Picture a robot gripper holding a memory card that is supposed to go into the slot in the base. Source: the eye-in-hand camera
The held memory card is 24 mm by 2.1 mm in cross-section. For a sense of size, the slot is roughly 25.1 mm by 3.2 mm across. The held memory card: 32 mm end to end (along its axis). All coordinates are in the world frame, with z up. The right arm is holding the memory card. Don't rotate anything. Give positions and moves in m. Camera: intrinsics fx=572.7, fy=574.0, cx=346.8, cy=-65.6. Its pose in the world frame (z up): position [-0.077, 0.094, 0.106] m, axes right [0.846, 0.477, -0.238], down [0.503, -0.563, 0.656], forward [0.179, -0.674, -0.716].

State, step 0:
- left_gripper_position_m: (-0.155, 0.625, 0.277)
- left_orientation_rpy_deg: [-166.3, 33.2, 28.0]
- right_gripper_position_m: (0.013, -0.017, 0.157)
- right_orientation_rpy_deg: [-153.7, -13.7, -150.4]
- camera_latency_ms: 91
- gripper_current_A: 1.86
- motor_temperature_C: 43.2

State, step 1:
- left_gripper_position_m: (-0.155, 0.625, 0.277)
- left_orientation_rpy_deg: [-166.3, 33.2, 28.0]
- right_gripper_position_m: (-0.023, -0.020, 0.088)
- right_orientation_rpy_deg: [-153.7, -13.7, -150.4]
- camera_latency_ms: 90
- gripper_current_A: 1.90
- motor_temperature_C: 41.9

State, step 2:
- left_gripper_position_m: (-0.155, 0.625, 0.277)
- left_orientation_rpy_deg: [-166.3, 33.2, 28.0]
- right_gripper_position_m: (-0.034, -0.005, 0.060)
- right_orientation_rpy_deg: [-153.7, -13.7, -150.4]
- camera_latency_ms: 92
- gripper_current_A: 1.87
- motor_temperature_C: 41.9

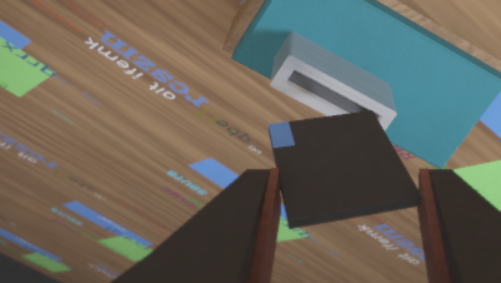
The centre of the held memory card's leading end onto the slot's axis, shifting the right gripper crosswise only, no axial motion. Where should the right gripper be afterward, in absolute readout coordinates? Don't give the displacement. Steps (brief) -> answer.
Now at (-0.034, -0.005, 0.060)
Move by (0.004, 0.000, 0.000)
x: -0.034 + 0.004 = -0.030
y: -0.005 + 0.000 = -0.005
z: 0.060 + 0.000 = 0.060
So: (-0.030, -0.005, 0.060)
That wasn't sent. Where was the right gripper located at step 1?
(-0.023, -0.020, 0.088)
